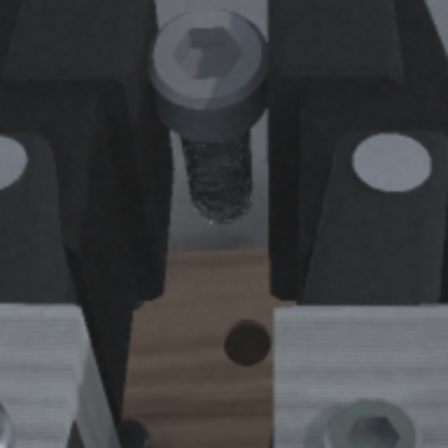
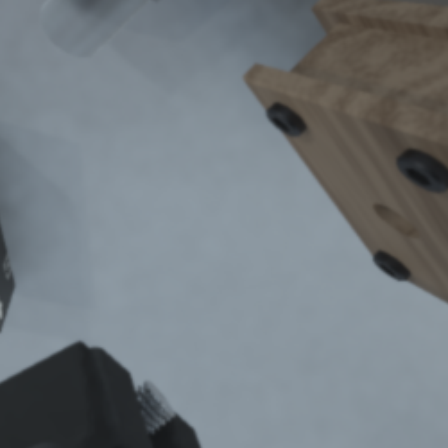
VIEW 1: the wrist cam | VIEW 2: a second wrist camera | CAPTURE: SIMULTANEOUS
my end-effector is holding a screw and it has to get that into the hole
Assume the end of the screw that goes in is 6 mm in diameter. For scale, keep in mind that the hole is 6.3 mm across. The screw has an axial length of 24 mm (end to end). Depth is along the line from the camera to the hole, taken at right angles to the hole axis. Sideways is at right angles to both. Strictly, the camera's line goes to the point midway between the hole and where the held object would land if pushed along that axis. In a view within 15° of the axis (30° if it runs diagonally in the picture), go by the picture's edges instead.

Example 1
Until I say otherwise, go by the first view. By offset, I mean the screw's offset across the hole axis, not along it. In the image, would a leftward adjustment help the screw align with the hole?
No
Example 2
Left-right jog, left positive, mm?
-1 mm
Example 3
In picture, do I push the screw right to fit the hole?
Yes
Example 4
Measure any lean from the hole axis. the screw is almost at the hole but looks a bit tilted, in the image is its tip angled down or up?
its tip is angled down.
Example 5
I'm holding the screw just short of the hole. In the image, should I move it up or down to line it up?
down
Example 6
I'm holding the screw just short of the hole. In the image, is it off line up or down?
up
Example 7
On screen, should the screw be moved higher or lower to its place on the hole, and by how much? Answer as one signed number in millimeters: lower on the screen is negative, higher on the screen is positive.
-6 mm
